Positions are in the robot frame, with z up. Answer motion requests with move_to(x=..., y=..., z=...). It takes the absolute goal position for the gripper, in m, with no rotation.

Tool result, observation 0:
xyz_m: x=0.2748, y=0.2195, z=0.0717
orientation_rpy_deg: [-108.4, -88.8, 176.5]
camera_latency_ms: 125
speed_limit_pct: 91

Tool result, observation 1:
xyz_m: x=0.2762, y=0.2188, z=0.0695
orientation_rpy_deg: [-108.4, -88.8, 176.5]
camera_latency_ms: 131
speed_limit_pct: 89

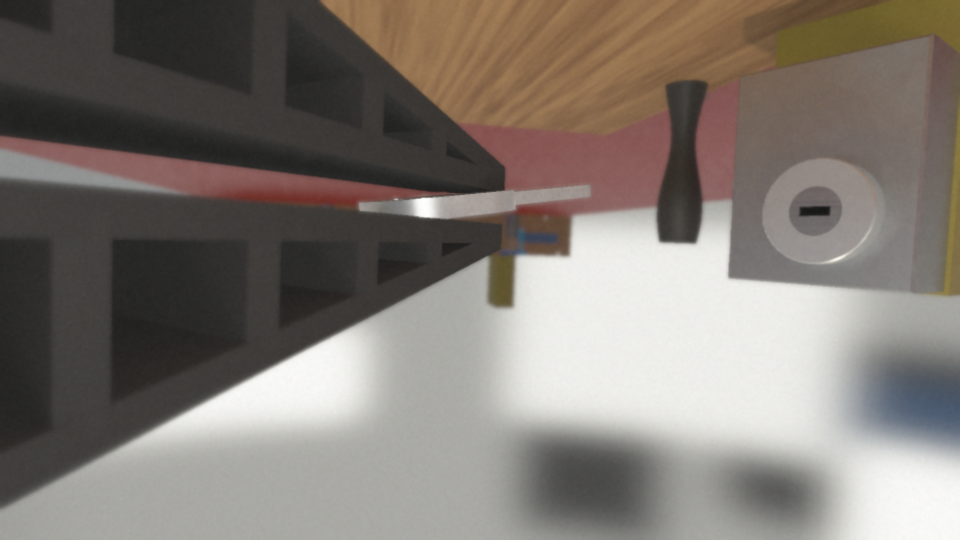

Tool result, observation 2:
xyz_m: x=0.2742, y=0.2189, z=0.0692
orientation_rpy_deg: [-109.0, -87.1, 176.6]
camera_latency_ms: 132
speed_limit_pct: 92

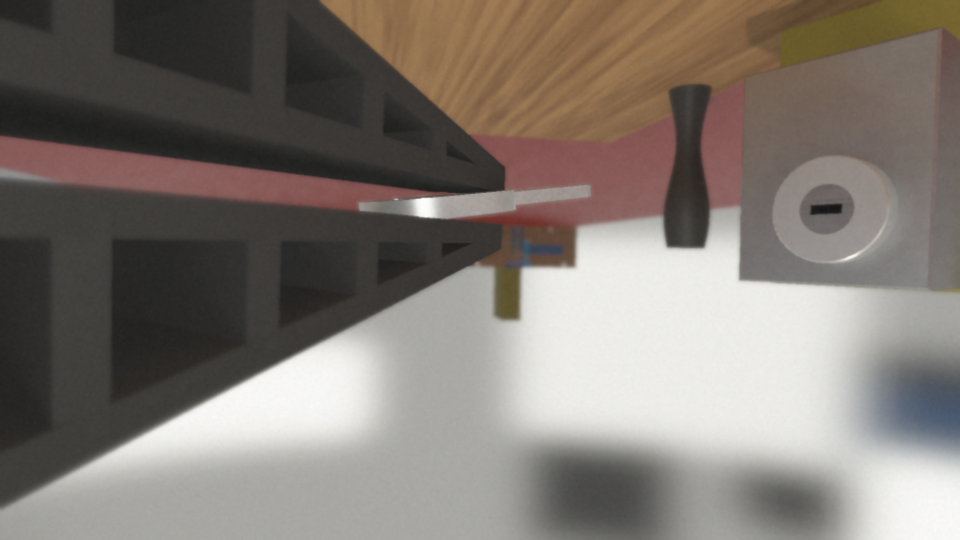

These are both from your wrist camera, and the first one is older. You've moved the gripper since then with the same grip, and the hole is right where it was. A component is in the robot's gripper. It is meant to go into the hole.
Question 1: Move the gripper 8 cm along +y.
move_to(x=0.2742, y=0.2989, z=0.0692)
